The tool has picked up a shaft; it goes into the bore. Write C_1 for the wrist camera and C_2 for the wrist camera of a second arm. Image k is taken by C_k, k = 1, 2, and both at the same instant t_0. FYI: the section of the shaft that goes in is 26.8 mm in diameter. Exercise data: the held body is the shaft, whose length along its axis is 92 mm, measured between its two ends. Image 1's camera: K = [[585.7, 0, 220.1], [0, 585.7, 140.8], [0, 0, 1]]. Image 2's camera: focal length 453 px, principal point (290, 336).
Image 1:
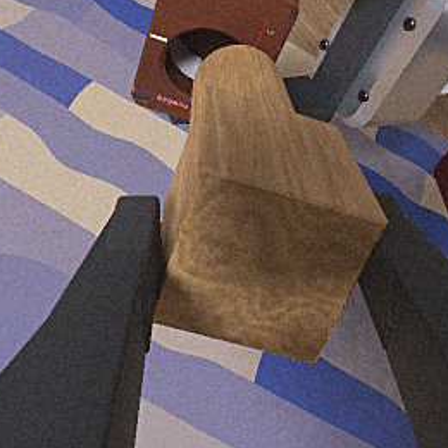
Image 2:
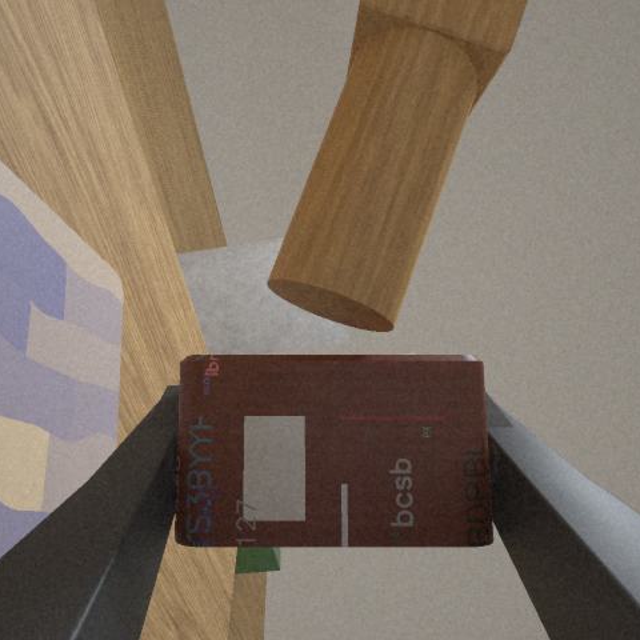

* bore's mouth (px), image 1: (206, 69)
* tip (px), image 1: (237, 88)
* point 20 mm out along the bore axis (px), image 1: (198, 110)
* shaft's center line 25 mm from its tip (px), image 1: (241, 118)
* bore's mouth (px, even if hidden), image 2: (305, 362)
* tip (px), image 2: (329, 307)
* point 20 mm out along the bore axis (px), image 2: (305, 273)
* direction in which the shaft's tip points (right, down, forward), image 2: [-0.35, 0.93, -0.12]
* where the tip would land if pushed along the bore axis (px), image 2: (329, 358)
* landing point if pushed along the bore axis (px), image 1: (240, 68)
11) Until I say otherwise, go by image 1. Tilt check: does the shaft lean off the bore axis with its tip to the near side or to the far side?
far side
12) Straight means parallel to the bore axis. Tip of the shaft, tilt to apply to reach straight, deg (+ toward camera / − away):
20°
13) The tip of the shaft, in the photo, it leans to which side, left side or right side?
left
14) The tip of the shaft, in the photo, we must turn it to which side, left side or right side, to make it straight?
right
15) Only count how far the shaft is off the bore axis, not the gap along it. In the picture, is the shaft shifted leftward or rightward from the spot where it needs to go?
It's shifted rightward.
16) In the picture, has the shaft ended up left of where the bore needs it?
No
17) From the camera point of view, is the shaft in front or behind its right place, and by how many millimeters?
In front, 2.7 mm
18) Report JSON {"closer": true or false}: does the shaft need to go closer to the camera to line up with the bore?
{"closer": false}
